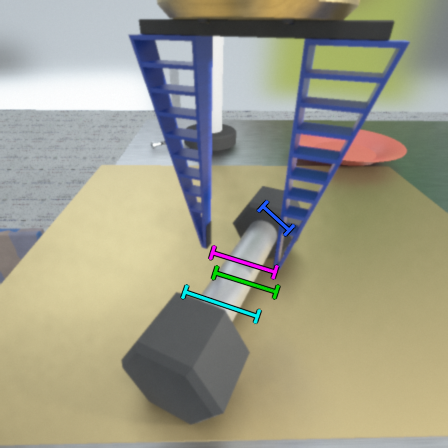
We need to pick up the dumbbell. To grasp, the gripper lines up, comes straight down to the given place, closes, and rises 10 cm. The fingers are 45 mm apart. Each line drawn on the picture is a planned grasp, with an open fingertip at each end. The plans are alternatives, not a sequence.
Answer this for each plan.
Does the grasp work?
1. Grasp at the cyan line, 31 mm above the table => No.
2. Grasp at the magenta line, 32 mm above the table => No.
